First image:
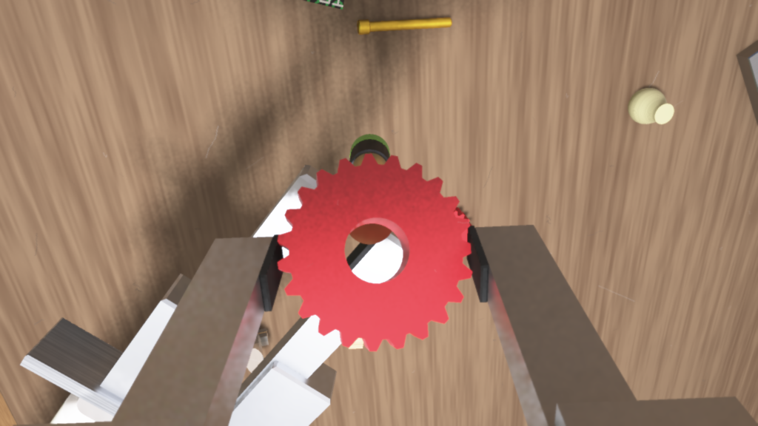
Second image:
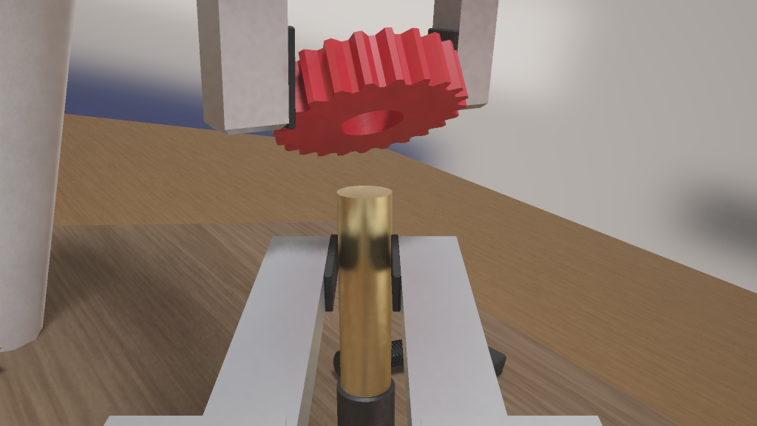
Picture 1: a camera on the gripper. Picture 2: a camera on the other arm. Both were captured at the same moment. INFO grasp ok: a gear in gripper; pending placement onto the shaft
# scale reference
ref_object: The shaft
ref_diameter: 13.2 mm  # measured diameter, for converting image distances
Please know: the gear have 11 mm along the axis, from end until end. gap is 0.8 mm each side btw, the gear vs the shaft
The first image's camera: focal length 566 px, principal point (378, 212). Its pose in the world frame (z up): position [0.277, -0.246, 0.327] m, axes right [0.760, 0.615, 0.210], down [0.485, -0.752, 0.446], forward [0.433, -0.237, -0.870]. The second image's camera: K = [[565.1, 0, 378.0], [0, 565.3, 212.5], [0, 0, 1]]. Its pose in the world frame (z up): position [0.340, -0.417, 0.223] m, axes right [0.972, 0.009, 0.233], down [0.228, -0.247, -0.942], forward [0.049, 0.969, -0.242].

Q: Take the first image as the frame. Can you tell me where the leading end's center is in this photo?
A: (372, 253)
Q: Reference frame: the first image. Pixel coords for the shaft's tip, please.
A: (369, 221)
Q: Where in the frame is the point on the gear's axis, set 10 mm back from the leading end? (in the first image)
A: (376, 250)
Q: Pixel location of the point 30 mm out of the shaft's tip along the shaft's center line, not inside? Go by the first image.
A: (369, 269)
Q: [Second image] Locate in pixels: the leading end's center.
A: (371, 123)
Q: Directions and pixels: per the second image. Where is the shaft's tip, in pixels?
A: (364, 191)
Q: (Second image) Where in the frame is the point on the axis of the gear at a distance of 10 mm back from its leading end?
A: (363, 82)
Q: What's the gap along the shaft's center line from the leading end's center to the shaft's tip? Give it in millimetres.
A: 16 mm
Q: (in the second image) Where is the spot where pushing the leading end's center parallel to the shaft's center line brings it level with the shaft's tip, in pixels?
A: (372, 192)
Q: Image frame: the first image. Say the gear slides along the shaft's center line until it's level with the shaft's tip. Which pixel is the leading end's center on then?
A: (372, 229)
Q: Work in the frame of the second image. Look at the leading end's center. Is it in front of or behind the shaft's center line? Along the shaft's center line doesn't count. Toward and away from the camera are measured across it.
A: In front
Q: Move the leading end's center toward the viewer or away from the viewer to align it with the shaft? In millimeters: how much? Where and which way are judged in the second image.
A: Away, 1 mm
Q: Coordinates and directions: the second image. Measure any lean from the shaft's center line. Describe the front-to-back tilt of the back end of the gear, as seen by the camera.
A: Leaning away from the camera
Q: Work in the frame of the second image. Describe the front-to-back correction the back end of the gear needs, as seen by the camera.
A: Leaning toward the camera
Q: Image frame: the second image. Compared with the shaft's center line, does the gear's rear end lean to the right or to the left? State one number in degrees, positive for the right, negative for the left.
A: -11.2
